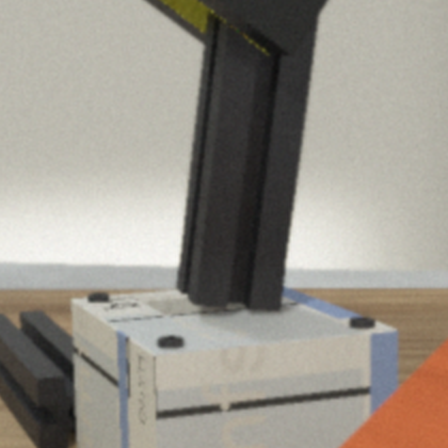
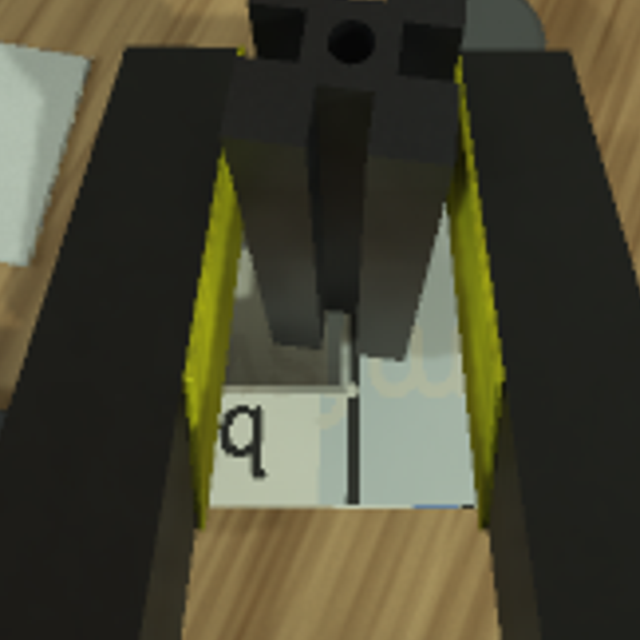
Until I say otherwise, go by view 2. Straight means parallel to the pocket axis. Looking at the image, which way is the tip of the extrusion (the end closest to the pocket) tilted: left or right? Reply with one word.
left
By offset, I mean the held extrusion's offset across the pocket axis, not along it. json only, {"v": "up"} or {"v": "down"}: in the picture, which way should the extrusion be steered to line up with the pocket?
{"v": "down"}
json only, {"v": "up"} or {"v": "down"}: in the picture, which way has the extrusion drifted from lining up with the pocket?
{"v": "up"}
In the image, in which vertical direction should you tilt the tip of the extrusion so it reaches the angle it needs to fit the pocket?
Up
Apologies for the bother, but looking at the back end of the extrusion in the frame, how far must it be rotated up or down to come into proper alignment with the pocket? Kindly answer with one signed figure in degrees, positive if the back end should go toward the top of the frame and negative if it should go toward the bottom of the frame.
-8°
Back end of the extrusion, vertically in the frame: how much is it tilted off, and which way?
8°, up
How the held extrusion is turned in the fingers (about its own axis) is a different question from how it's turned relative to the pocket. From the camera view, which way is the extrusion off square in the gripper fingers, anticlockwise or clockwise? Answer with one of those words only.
clockwise
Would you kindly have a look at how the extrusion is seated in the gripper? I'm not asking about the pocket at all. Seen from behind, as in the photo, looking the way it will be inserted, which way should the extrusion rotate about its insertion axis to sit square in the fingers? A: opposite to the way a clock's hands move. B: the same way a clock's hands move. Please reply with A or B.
A
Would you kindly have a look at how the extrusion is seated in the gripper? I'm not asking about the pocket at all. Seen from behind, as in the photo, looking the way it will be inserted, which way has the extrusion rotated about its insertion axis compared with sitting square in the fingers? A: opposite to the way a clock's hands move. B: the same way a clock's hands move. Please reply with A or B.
B
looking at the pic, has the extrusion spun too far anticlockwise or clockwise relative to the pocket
clockwise
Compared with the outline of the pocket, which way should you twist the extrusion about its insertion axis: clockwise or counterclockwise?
Twist it counterclockwise.
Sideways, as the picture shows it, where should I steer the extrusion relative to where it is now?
Further left
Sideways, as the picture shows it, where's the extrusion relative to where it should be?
Too far right
